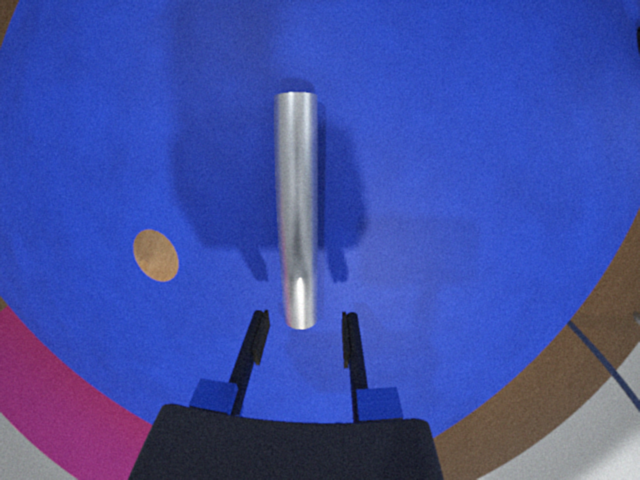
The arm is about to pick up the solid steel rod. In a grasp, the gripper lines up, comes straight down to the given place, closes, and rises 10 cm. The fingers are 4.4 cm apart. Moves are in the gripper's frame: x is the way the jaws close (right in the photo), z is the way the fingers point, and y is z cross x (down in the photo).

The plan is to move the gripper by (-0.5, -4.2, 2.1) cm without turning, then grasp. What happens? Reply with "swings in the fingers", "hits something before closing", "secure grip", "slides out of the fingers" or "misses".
secure grip
